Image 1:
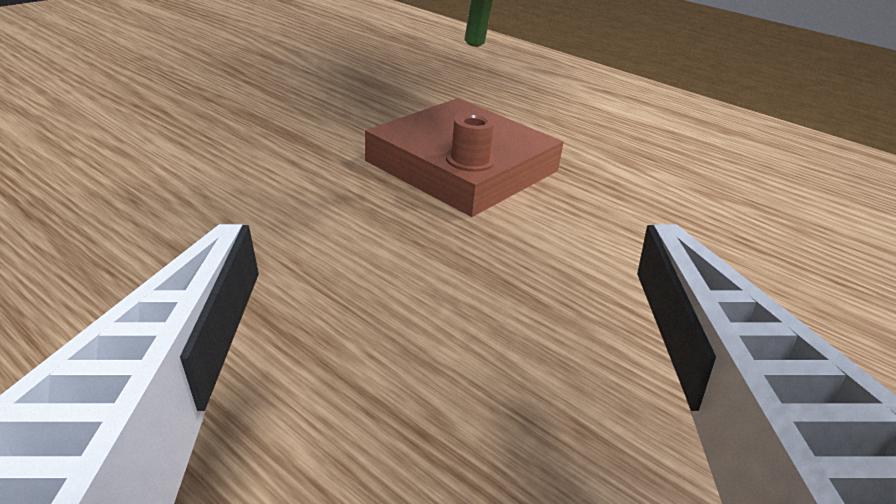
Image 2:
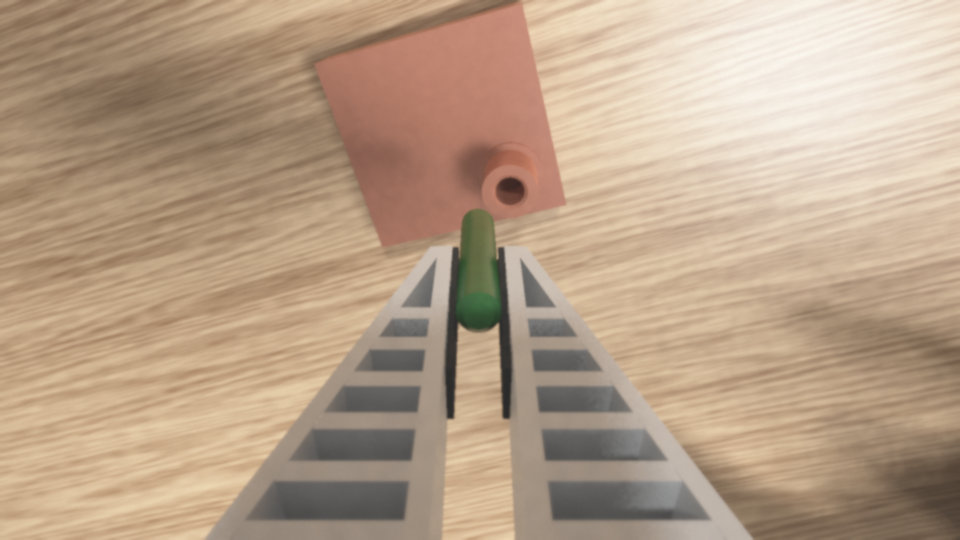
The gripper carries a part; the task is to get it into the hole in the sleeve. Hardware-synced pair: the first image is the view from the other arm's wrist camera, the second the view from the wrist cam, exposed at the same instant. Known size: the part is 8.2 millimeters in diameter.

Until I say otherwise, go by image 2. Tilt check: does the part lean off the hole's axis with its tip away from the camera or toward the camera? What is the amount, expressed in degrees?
3.4 degrees away
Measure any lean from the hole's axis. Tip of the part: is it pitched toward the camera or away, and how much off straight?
Away, 3.4°
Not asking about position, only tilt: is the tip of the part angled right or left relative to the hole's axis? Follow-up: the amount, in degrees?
3.2 degrees left
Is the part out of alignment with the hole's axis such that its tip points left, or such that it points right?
Left
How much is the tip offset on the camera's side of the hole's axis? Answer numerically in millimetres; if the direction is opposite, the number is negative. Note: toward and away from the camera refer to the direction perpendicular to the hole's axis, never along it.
1.1
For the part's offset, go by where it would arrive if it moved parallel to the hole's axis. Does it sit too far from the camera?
No.
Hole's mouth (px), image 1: [474, 120]
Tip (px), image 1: [473, 44]
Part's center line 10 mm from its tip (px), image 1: [478, 18]
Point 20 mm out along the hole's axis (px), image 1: [479, 71]
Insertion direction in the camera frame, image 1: [-0.08, 0.82, 0.57]
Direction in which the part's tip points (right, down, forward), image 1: [-0.16, 0.80, 0.58]
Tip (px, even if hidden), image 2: [477, 222]
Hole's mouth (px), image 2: [509, 192]
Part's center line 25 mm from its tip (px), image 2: [478, 260]
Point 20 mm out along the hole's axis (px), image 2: [509, 217]
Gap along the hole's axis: 27.9 mm
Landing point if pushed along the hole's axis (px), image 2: [483, 186]
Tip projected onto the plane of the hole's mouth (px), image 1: [467, 112]
